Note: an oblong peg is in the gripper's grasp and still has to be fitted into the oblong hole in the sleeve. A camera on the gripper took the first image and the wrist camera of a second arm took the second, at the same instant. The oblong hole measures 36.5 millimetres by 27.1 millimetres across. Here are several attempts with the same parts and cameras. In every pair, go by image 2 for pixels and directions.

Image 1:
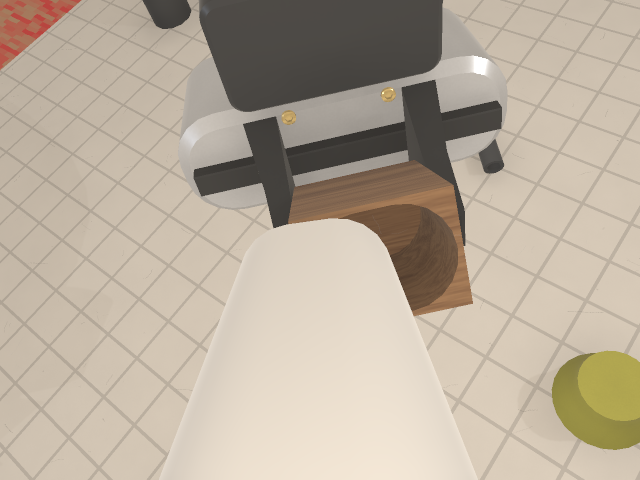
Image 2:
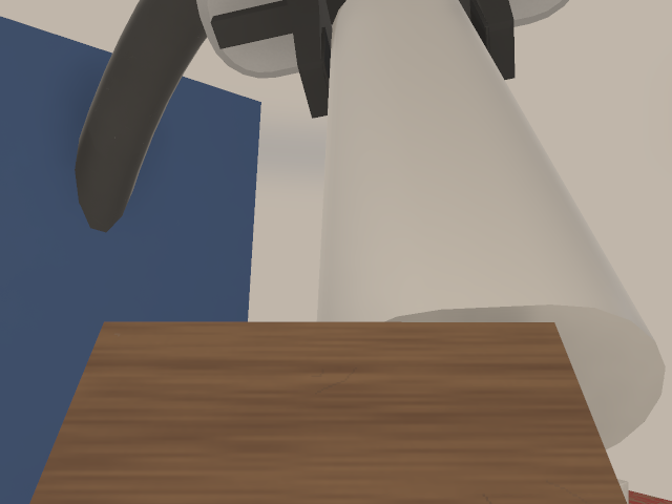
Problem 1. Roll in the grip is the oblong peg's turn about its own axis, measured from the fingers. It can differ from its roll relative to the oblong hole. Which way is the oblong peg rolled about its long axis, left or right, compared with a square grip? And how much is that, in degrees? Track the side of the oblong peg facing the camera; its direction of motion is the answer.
Right, 8 deg
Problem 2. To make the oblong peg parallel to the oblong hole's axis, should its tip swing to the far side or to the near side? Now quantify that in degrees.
Far side, 2 deg
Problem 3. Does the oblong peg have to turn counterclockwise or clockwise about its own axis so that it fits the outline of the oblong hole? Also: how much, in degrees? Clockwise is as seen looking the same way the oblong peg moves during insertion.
Counterclockwise, 5 deg
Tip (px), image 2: x=484, y=401

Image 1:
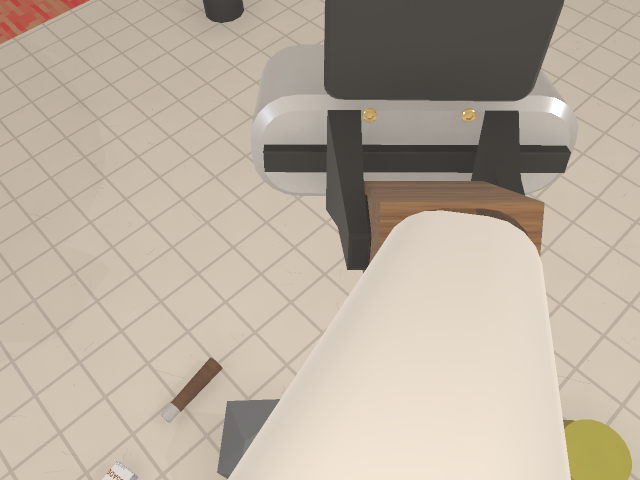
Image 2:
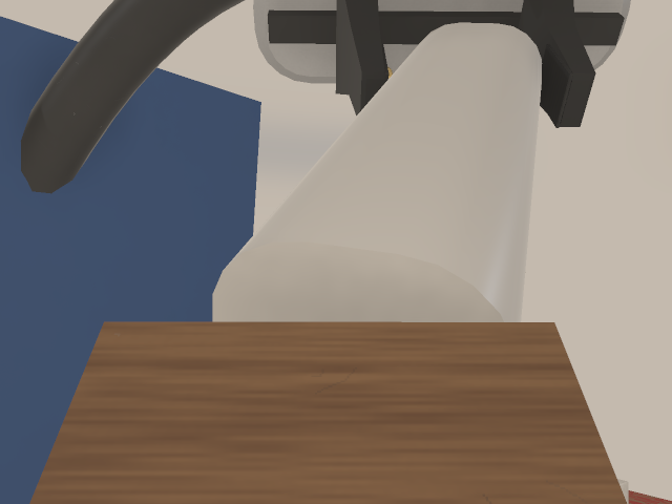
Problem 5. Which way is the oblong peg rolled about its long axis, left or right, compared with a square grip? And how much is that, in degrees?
Left, 2 deg
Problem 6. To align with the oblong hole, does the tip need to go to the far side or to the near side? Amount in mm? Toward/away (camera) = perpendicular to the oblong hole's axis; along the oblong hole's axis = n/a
Far side, 0.8 mm
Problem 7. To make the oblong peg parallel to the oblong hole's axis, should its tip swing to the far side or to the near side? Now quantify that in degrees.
Far side, 8 deg
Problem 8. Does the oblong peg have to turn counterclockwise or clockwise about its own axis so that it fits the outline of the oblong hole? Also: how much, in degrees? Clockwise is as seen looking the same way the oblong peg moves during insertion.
Counterclockwise, 4 deg
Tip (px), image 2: x=353, y=347

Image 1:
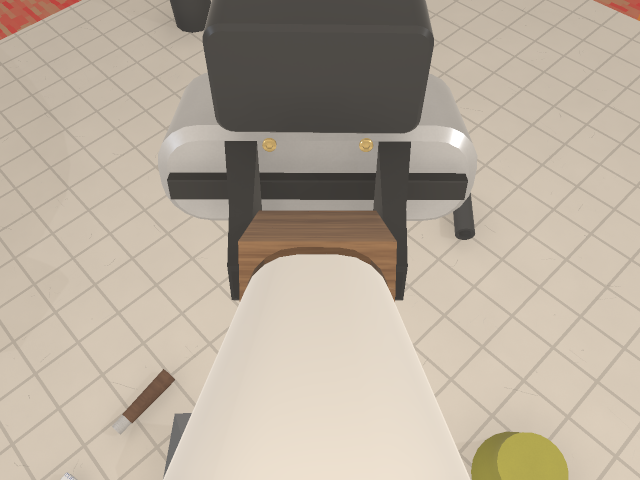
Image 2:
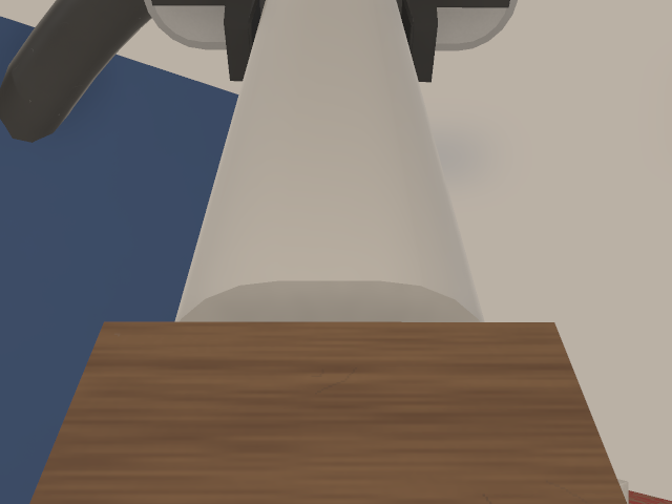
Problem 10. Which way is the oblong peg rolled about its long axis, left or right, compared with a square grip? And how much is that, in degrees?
0 deg
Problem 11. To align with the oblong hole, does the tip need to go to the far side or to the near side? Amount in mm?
0.0 mm
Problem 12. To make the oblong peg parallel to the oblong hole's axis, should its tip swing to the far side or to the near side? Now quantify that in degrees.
0 deg
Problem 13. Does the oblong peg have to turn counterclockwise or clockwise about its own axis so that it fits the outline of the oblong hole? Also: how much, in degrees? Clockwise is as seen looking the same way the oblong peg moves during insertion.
0 deg
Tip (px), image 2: x=330, y=369

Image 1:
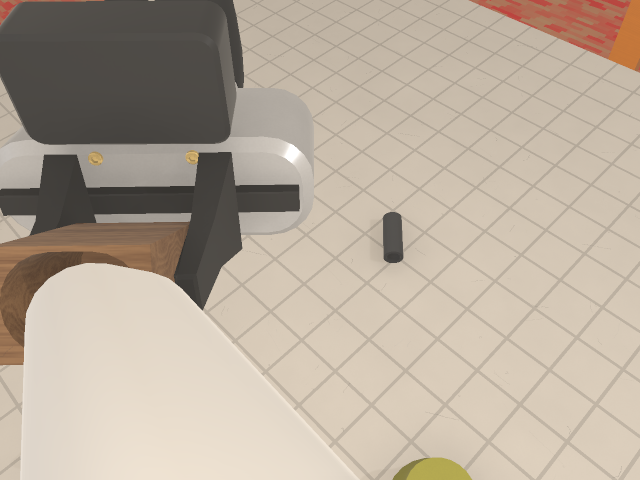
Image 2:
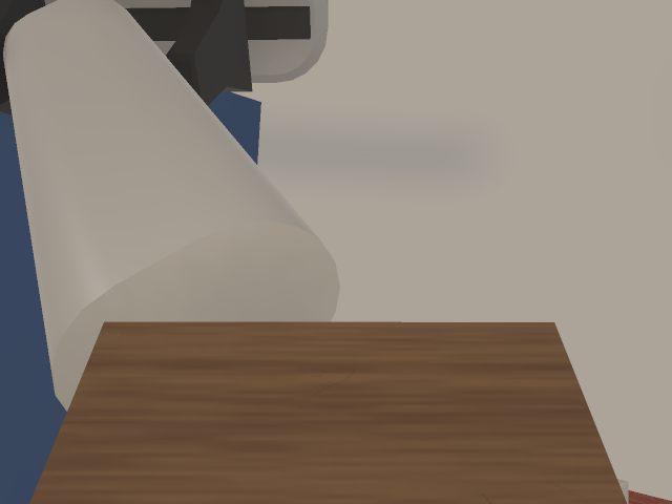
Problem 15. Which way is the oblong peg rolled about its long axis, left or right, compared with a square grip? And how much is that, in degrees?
Left, 17 deg
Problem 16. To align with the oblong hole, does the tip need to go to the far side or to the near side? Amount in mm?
Near side, 3.2 mm
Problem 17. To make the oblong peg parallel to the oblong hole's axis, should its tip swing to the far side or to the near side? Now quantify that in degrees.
Far side, 7 deg
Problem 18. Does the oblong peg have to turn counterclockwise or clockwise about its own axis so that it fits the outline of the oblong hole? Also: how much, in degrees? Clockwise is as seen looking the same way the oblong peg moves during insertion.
Counterclockwise, 18 deg
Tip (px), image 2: x=208, y=336

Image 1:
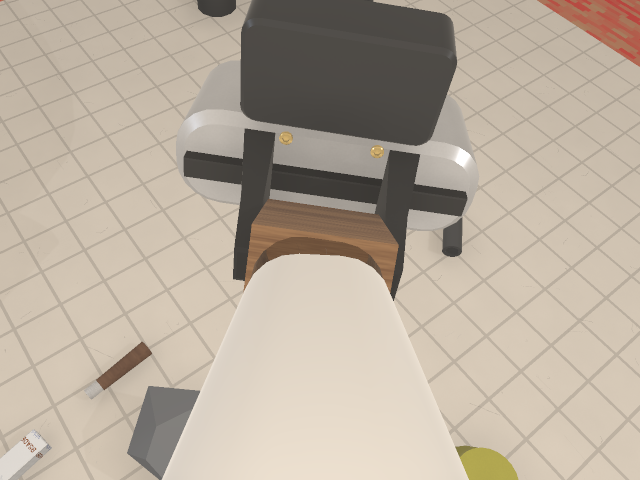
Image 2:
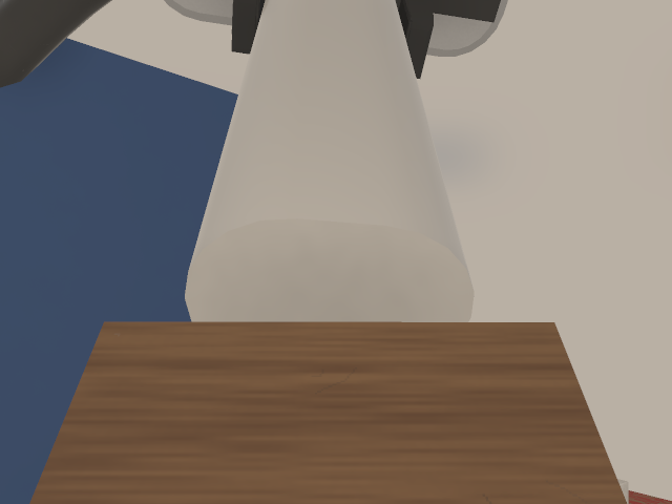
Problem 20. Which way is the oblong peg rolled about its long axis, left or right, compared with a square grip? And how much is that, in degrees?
Left, 3 deg
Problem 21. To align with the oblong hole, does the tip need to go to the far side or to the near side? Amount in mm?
0.0 mm
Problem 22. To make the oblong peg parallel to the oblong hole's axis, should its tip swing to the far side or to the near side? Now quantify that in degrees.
0 deg
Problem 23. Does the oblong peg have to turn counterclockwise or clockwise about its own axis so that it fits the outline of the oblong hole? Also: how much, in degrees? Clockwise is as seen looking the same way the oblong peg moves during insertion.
Clockwise, 5 deg
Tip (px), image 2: x=330, y=307

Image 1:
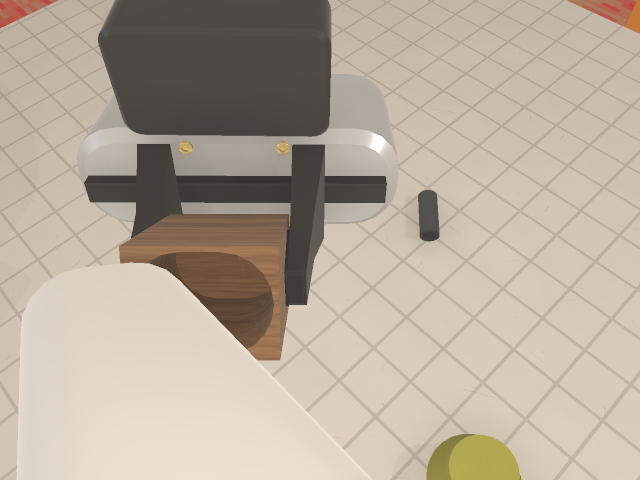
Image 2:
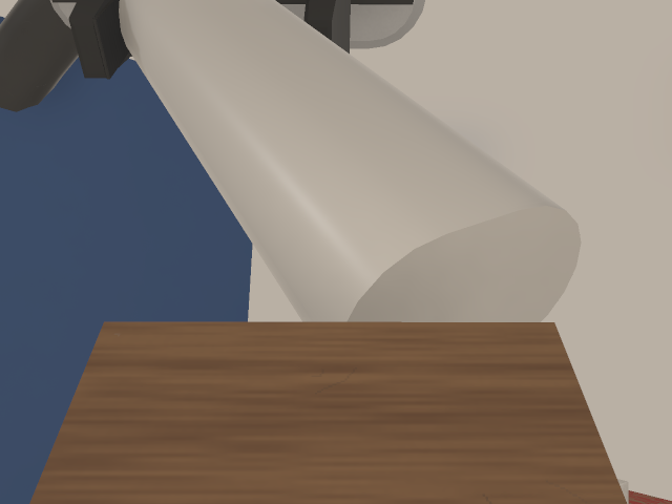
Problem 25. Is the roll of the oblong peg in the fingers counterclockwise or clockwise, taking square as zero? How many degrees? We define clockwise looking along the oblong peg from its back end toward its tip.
0 deg
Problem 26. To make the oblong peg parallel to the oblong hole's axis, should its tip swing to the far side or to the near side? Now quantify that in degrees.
Near side, 5 deg
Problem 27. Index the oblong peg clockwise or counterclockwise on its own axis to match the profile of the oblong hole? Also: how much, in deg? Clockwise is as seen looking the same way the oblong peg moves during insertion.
0 deg
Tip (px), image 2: x=466, y=308
